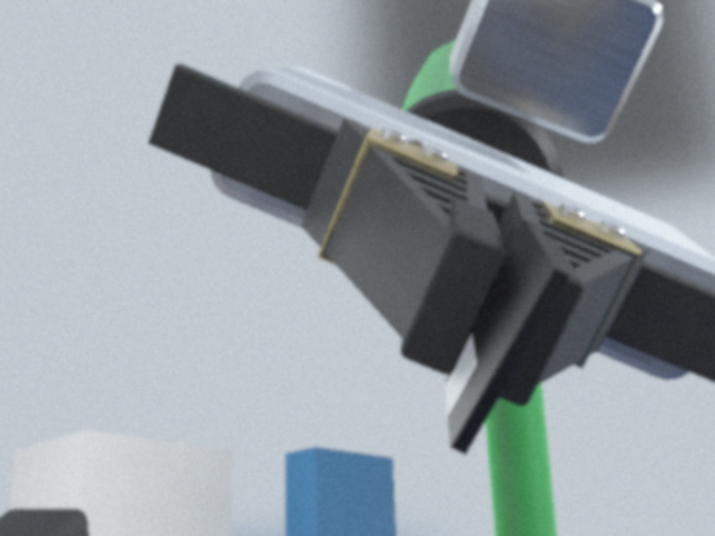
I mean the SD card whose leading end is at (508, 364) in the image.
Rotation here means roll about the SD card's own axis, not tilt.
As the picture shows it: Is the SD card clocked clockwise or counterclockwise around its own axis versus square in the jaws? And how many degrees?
4 degrees clockwise
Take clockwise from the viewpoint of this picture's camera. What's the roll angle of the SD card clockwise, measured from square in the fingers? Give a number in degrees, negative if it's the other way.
4
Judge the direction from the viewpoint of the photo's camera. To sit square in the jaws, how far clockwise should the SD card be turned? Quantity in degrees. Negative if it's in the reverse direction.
-4
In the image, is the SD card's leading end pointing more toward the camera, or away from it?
toward
